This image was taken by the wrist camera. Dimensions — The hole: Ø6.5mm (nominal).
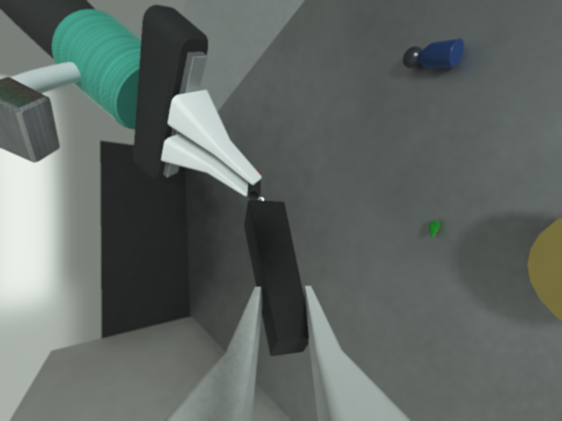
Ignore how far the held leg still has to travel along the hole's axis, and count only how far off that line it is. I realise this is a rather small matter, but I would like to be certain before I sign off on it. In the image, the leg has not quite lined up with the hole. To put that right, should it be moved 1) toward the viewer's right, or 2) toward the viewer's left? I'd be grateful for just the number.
2
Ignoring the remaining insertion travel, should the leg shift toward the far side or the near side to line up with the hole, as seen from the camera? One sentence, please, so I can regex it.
It should shift toward the far side.
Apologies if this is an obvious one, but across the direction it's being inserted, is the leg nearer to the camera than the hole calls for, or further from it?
nearer
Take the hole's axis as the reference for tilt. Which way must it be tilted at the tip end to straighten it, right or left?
right
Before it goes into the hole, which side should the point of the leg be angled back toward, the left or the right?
It should be angled back toward the right.
